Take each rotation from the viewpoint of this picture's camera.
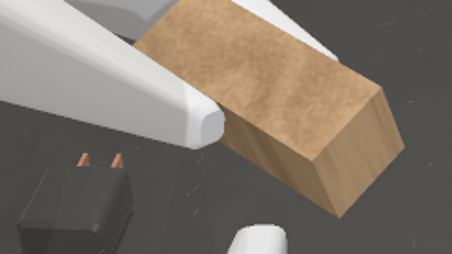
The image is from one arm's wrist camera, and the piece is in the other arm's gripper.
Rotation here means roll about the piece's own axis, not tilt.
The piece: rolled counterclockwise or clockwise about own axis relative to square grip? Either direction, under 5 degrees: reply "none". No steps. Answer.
Counterclockwise

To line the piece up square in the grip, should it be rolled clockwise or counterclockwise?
Clockwise
